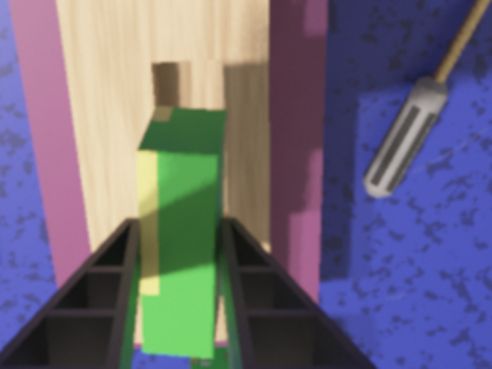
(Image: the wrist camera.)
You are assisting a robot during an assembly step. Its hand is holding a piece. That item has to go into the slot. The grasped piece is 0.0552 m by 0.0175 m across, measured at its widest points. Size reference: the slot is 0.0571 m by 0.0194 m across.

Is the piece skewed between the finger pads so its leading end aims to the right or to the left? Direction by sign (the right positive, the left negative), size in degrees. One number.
7
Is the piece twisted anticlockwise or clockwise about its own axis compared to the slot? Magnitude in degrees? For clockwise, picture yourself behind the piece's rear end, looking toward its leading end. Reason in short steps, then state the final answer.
Across its leading end, its midline runs from x=158, y=204 to x=222, y=208
Matched to the slot, that would run from x=159, y=205 to x=222, y=206
So it's rolled about 4° clockwise
Answer: 4° clockwise
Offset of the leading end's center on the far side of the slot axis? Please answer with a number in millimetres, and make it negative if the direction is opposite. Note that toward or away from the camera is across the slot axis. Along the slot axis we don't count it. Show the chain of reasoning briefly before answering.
Leading end at x=190, y=206, slot at x=192, y=156
Gap along the axis ≈ 23.8 mm
Pushed straight in, it lands at x=192, y=165
Its miss has a component of 8.8 px further from the camera
Scale that way ≈ 3.12 px/mm
Offset = 8.8 / 3.12 = 2.8 mm
Answer: 2.8
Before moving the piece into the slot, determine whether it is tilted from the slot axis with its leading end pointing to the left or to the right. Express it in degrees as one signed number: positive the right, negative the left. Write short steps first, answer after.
Leading end at x=190, y=206
20 mm back along its center line: x=180, y=247
If it were straight, that would be at x=188, y=248
The difference has a component of 7.7 px to the left
At about 4.24 px/mm, that's 7.7 / 4.24 = 1.8 mm
Its rear end leans asin(1.8 / 20) = 5° that way, so its leading end points to the right
Answer: 5
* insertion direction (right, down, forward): [0.04, -0.47, 0.88]
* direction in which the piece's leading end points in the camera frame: [0.13, -0.46, 0.88]
